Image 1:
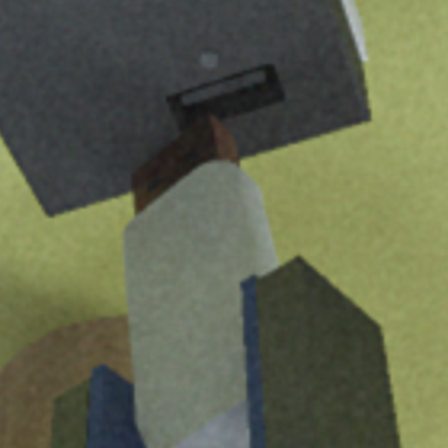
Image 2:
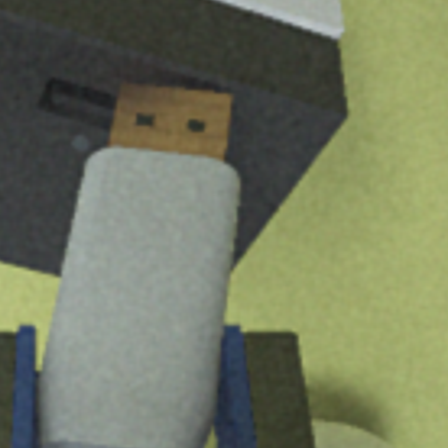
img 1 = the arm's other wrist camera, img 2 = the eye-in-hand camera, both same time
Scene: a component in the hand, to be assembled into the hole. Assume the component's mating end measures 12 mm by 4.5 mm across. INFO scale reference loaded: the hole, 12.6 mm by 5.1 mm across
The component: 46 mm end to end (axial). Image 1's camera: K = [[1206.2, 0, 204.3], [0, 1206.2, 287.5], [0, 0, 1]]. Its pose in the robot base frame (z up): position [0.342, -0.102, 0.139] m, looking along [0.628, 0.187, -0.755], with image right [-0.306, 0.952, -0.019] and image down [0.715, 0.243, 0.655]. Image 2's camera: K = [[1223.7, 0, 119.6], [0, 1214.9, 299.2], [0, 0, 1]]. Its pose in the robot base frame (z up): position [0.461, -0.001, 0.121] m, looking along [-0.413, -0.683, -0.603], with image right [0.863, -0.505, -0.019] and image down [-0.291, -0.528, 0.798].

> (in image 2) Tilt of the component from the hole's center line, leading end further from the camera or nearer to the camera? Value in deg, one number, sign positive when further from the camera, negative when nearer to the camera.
2.5
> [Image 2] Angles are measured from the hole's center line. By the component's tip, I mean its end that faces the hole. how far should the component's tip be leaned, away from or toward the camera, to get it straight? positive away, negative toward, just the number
-2.5°
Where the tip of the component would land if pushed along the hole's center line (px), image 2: (175, 97)
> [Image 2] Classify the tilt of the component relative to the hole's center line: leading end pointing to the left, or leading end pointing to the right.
Right
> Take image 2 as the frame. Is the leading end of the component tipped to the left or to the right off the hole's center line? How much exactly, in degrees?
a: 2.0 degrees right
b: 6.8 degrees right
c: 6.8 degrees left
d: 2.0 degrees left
b
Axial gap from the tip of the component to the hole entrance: 0.9 mm
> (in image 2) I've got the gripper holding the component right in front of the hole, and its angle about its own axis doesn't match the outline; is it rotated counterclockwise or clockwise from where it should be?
It's rotated 19.6° counterclockwise from where it should be.
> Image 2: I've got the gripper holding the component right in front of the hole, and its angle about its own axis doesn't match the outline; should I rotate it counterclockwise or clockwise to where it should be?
Rotate it 19.6° clockwise.
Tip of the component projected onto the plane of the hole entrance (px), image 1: (181, 150)
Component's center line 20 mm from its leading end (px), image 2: (152, 238)
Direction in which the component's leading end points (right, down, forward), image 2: [0.14, -0.76, 0.63]
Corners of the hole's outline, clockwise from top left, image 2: (49, 76), (160, 108), (142, 139), (34, 109)
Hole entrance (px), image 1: (225, 98)
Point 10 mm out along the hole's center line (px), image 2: (94, 176)
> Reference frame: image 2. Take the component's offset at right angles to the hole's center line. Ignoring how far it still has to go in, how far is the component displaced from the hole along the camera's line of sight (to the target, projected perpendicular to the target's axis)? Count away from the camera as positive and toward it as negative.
-1.9 mm
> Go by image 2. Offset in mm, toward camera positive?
1.9 mm
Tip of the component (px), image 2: (175, 103)
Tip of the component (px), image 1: (181, 155)
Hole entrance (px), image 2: (97, 108)
